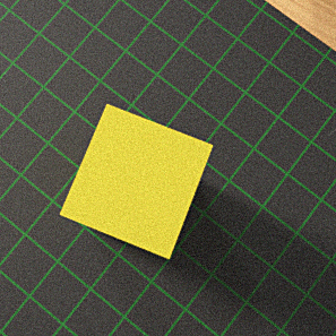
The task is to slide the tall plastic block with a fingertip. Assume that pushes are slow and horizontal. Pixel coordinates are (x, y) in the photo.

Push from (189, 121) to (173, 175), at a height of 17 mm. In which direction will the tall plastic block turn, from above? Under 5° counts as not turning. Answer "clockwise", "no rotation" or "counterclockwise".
clockwise
